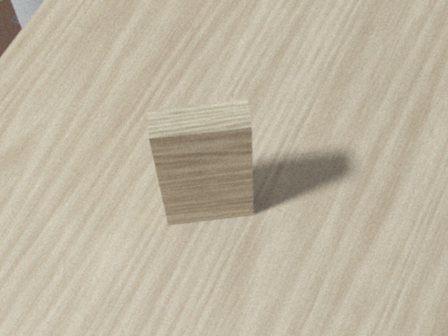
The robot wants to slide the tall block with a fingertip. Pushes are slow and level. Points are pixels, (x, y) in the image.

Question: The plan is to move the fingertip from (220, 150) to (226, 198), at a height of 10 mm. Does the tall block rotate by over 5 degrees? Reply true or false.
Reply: true
